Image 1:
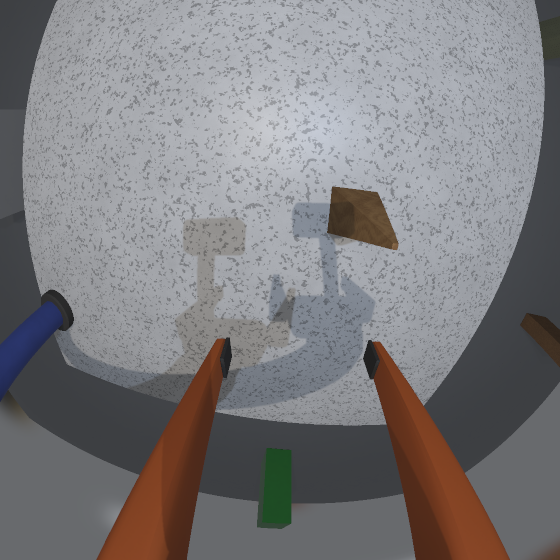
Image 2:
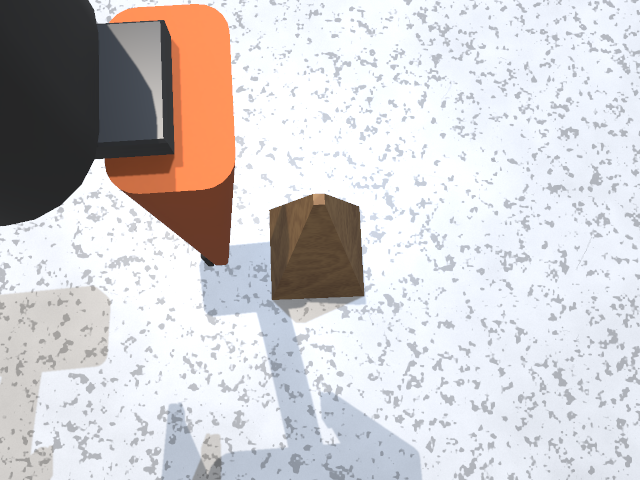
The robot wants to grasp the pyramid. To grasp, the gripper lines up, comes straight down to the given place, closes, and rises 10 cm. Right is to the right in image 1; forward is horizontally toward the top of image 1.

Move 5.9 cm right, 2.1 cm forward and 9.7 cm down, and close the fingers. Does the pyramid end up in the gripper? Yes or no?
Yes

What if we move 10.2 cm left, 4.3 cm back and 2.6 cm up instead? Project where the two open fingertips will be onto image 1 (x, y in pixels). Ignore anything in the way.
(91, 403) and (180, 426)

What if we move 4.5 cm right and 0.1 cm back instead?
(319, 349) and (435, 344)

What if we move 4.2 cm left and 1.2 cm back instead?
(164, 356) and (286, 366)

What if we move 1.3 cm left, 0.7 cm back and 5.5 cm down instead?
(228, 302) and (326, 305)
